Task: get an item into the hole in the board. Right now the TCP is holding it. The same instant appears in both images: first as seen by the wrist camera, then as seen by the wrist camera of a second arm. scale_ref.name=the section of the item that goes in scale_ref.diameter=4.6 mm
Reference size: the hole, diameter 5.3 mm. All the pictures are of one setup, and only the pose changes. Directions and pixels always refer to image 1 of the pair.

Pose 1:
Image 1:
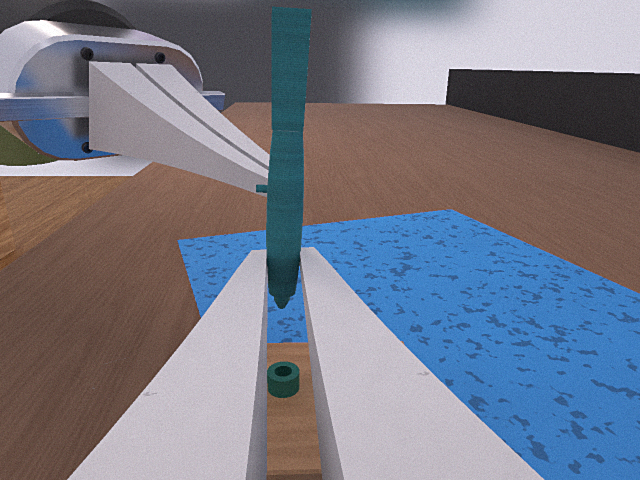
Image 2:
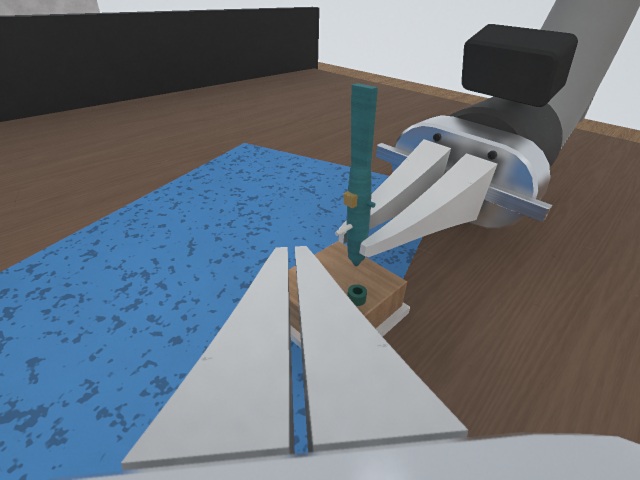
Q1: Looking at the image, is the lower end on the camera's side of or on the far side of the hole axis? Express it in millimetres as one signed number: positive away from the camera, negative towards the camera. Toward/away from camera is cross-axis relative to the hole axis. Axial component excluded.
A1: 4.1
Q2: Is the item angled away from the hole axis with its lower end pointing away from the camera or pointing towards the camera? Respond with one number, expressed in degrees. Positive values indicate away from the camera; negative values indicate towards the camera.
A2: -1
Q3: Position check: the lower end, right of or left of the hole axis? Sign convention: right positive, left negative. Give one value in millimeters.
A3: -0.2
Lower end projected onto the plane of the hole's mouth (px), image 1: (282, 363)

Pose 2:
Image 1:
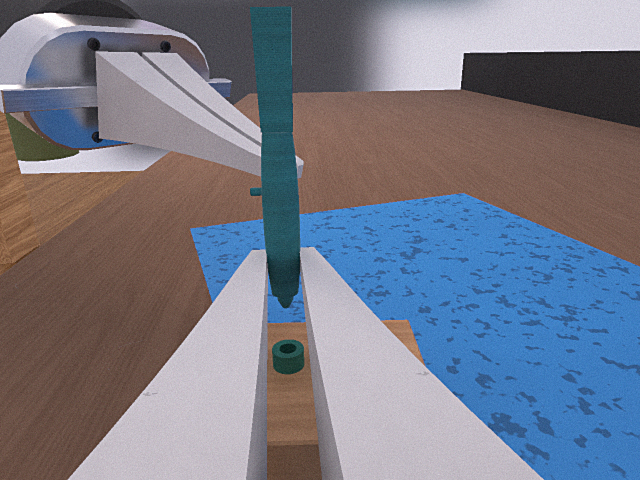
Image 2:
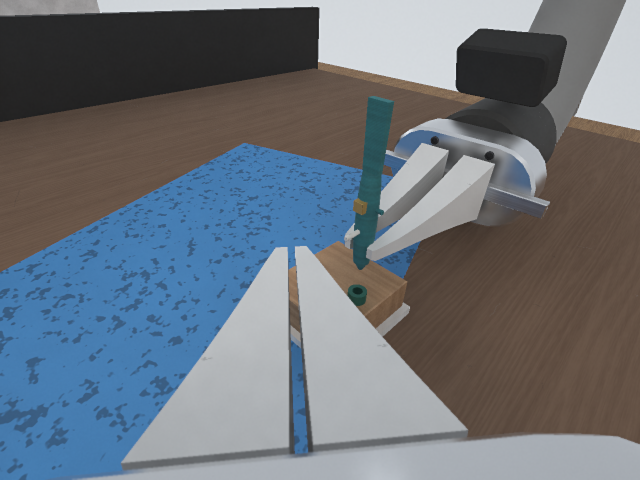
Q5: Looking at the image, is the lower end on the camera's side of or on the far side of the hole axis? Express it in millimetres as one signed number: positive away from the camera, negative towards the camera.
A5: 0.0
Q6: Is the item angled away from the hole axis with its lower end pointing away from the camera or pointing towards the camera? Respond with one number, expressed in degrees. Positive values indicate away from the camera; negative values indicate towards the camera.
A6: 0
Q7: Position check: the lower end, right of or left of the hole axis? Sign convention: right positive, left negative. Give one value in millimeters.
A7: 0.0
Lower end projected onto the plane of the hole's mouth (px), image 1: (287, 348)

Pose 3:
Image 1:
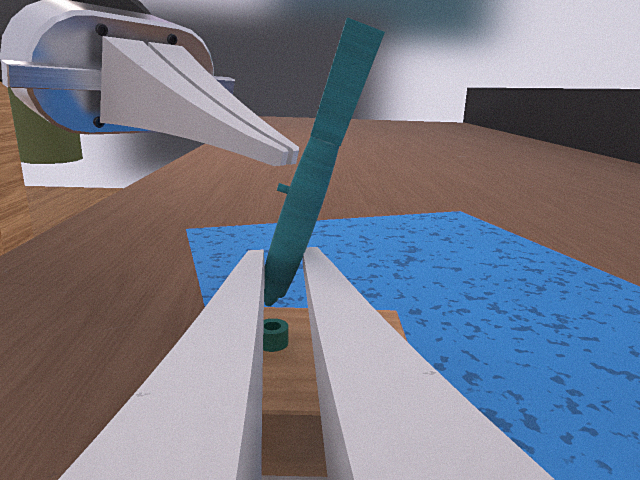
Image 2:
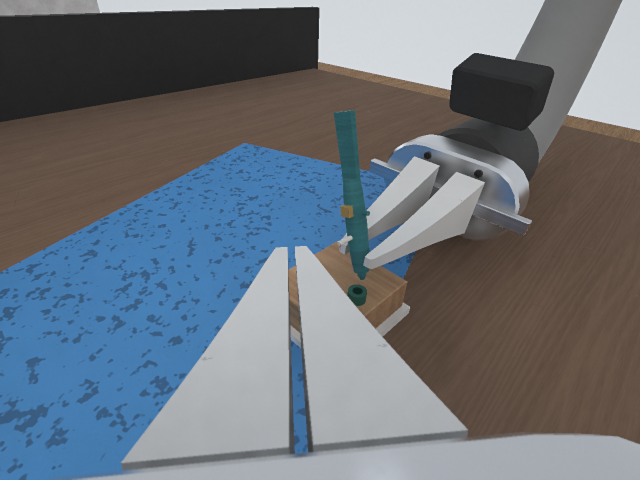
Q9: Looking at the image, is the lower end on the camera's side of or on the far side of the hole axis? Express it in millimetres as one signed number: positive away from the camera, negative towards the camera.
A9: -1.2
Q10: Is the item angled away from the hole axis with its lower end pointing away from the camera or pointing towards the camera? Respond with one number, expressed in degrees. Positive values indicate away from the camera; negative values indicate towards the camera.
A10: 6
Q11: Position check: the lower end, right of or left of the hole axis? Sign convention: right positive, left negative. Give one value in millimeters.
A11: -1.3
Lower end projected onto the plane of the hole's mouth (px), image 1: (268, 328)
